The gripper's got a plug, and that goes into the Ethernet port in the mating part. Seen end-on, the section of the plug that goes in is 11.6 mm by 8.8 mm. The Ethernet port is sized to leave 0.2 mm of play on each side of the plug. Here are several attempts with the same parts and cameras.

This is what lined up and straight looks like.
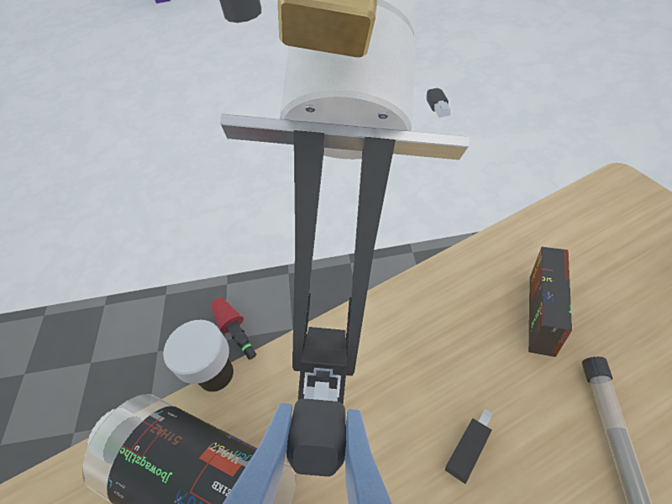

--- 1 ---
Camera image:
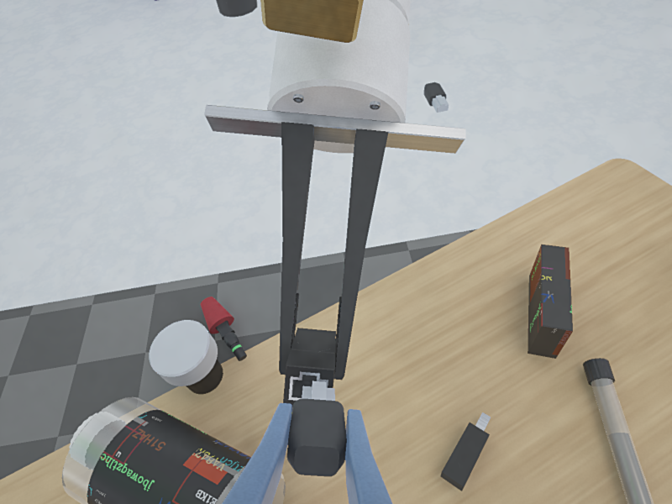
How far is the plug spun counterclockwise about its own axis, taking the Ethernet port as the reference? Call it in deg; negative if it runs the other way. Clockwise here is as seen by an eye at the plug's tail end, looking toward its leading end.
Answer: 0
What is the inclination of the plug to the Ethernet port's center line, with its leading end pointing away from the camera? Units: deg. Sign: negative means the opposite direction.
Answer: 0
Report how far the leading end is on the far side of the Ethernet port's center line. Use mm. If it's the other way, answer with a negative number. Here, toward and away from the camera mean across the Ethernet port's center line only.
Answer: 1.5
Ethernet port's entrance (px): [308, 389]
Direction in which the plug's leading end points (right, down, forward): [-0.03, -0.14, 0.99]

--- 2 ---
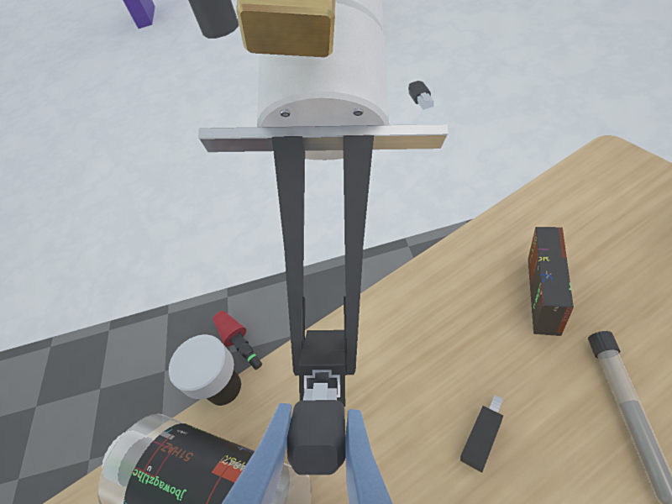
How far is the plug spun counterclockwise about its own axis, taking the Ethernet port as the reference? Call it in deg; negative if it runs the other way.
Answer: 0
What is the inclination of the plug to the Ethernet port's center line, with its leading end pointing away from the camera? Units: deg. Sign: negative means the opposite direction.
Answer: 0
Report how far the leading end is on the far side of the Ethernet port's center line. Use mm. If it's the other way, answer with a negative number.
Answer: 0.0
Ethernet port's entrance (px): [322, 386]
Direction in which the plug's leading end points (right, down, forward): [0.01, -0.11, 0.99]

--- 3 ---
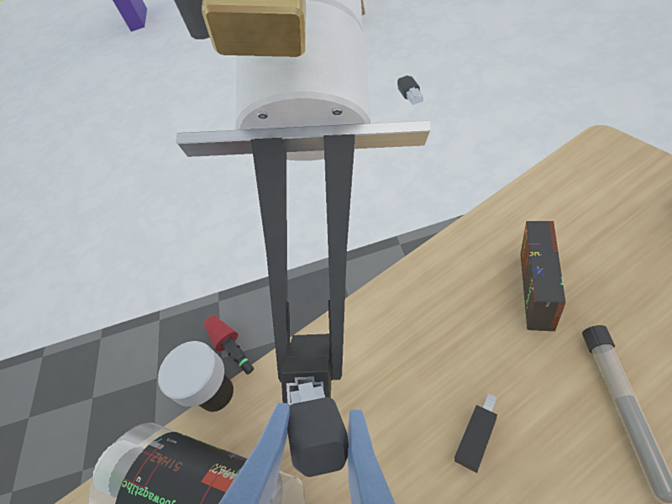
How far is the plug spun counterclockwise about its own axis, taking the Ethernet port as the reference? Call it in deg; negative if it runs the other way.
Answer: 4
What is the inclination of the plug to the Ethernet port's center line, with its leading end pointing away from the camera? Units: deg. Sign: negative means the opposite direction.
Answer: 3
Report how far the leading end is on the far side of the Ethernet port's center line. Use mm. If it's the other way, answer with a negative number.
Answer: -1.5
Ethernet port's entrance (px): [305, 393]
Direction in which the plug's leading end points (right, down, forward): [-0.17, -0.11, 0.98]

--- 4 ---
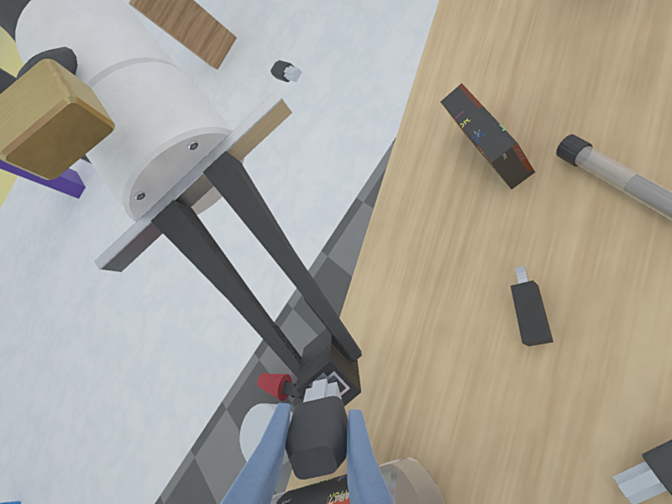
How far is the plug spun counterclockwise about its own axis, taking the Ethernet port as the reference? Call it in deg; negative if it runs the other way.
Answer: -27
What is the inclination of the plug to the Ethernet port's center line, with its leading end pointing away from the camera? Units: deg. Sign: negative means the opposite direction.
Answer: -2
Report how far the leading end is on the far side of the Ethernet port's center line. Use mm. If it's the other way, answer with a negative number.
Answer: -0.6
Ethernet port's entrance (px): [328, 391]
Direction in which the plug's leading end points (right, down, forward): [0.05, -0.17, 0.98]
